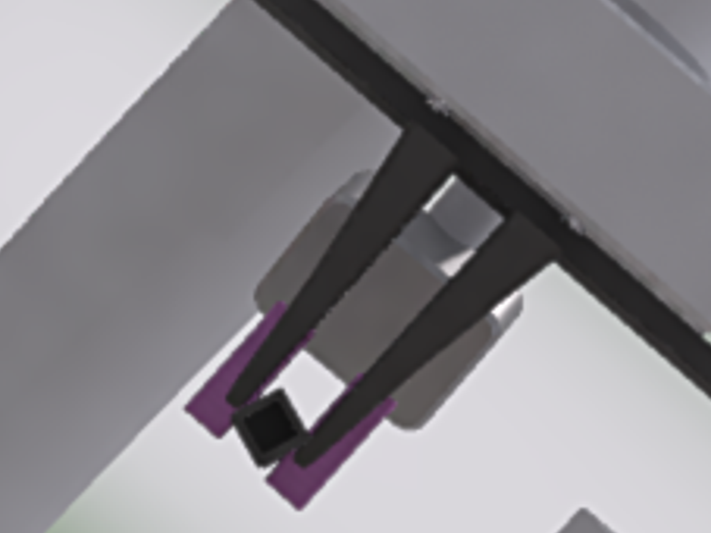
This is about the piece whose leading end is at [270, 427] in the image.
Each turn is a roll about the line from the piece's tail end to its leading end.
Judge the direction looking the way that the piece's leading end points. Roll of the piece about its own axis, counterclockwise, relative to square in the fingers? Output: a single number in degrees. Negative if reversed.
19
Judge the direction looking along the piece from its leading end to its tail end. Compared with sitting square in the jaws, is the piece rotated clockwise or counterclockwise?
clockwise
